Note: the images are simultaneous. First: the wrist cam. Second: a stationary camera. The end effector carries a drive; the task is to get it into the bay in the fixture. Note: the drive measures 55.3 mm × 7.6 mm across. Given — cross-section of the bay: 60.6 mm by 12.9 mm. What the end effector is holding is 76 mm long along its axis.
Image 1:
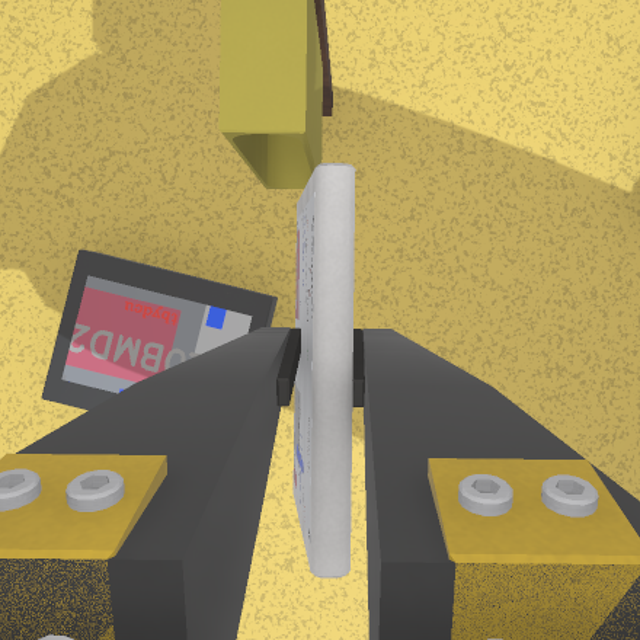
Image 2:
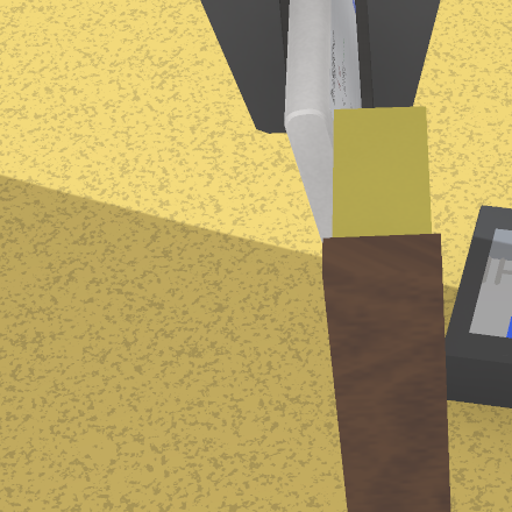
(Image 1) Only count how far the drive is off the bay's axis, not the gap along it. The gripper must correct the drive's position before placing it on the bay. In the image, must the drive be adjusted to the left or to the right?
To the left
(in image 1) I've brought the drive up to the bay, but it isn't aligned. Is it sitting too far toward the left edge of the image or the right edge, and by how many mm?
The right edge, 9.1 mm
